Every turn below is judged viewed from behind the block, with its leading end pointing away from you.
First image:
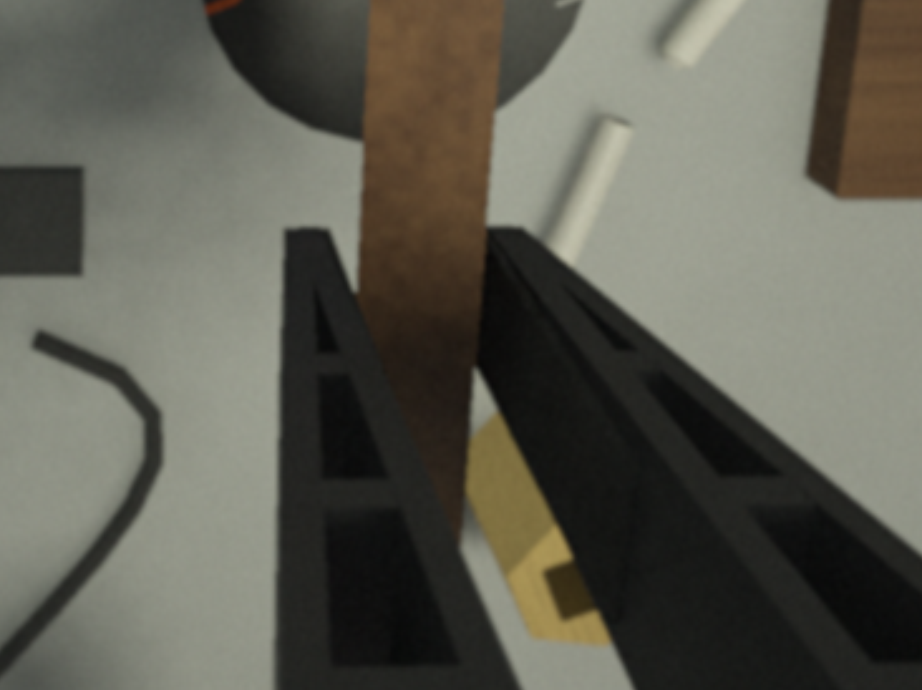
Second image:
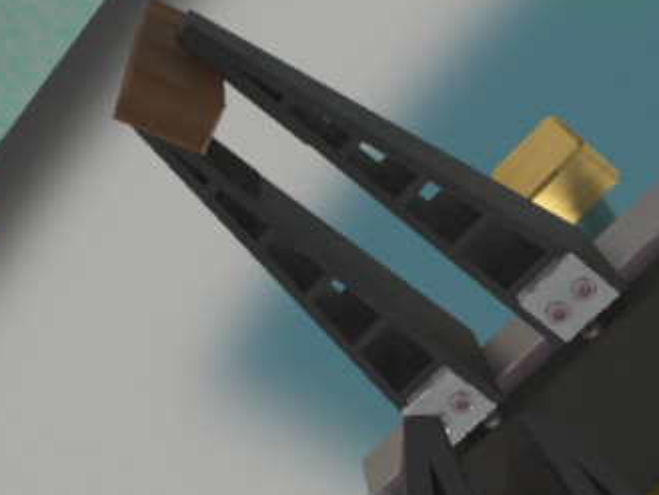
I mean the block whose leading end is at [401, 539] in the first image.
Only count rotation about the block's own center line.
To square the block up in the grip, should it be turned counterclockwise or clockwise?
counterclockwise
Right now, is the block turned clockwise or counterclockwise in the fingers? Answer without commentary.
clockwise
